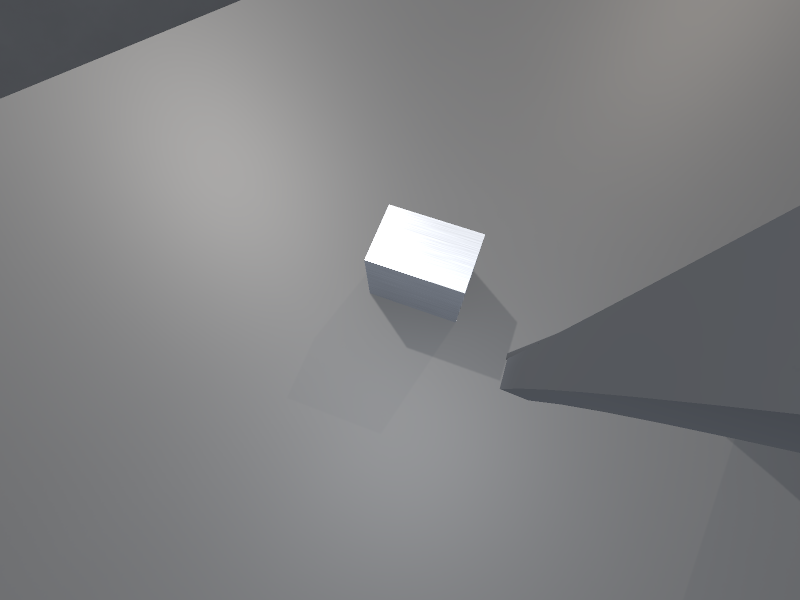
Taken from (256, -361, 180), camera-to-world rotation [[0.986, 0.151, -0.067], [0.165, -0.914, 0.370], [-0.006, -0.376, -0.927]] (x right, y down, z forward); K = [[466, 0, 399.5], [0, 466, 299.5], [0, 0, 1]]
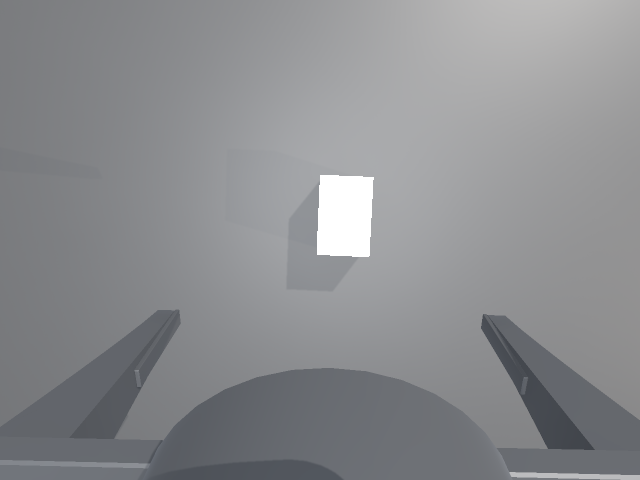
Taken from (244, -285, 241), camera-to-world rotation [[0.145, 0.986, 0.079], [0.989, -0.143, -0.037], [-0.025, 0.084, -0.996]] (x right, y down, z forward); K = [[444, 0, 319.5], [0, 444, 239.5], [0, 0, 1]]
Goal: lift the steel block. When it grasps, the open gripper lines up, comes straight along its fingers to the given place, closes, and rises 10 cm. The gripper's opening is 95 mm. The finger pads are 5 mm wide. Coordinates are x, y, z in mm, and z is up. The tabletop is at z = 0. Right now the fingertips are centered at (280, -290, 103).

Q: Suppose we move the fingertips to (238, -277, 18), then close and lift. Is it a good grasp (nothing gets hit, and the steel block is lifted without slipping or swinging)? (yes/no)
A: yes

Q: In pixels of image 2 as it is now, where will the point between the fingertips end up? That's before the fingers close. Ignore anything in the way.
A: (344, 189)

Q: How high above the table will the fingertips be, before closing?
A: 18 mm

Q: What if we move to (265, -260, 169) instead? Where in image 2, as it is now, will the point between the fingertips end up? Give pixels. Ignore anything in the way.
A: (500, 307)

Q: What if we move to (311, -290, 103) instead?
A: (343, 412)
